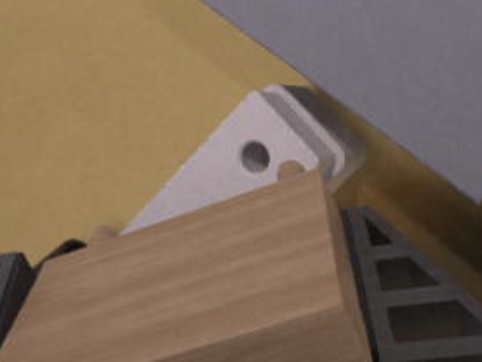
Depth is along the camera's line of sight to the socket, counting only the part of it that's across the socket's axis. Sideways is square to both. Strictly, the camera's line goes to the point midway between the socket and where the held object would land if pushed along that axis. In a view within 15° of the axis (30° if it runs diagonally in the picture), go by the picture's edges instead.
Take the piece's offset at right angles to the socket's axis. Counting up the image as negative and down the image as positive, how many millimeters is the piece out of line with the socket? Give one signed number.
-3.5 mm
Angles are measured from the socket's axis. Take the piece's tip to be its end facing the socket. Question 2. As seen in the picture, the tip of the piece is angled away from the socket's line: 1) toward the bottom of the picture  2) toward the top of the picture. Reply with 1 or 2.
2
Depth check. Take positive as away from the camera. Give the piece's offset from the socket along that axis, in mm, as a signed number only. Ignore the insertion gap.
-7.9
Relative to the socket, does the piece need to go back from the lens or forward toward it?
Back from the lens, 7.9 mm.
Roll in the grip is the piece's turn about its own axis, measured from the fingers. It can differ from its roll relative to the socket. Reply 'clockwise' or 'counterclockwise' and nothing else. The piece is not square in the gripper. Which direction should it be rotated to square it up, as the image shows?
clockwise
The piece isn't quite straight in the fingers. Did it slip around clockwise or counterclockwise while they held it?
It slipped around counterclockwise, 11 degrees.
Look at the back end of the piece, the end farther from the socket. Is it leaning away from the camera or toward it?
Toward it
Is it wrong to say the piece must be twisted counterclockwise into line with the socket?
No
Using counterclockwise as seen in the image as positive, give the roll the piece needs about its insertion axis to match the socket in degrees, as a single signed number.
27
